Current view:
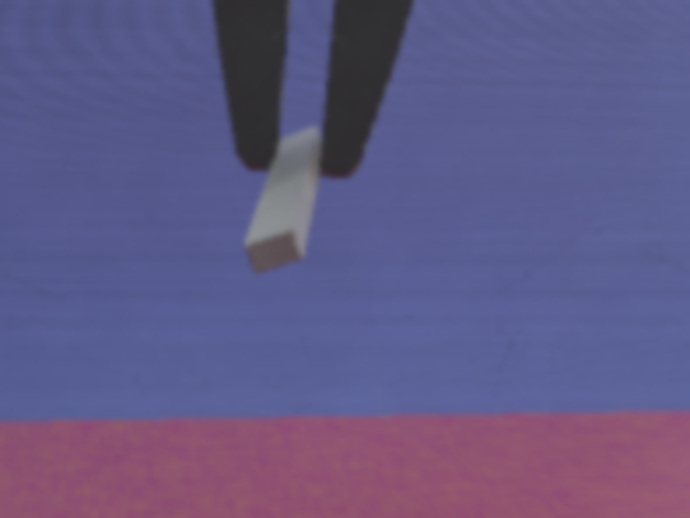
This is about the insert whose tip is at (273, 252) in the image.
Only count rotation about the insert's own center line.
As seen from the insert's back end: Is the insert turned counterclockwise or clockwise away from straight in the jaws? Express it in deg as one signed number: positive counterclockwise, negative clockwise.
-24

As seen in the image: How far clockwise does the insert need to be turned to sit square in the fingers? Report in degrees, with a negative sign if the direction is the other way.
24

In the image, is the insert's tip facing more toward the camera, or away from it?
Toward

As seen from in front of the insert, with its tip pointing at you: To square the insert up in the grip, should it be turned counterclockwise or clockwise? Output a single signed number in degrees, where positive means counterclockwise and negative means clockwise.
-24
